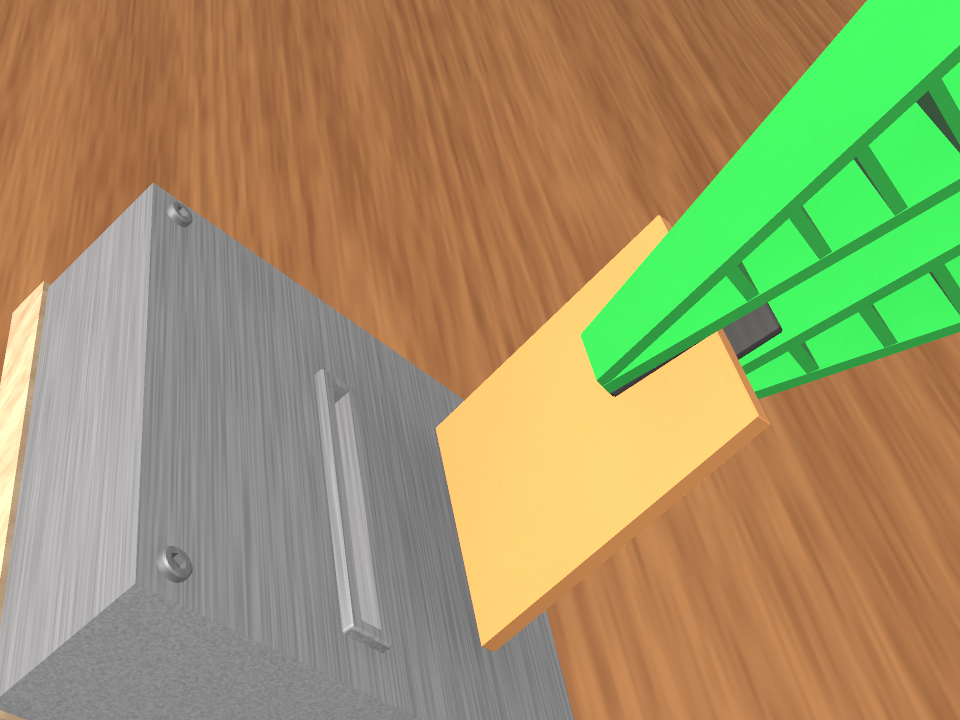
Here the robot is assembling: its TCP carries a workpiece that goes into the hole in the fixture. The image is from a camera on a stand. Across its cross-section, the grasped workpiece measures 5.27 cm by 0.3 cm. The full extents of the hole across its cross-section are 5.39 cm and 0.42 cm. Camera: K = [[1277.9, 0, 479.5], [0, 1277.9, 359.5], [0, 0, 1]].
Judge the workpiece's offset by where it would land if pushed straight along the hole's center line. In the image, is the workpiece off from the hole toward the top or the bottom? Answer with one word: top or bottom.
bottom
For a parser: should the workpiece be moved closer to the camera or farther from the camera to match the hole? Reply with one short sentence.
It should be moved closer to the camera.
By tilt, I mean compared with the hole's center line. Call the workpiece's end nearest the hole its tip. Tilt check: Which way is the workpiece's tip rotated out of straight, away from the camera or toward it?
The tip is rotated 4° away from the camera.
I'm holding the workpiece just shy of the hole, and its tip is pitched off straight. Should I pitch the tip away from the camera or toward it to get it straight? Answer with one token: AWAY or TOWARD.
TOWARD
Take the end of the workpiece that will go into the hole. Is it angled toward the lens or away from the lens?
Away from the lens
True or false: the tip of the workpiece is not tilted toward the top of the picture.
True
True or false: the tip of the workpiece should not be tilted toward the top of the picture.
False
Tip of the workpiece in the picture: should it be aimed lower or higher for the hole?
higher
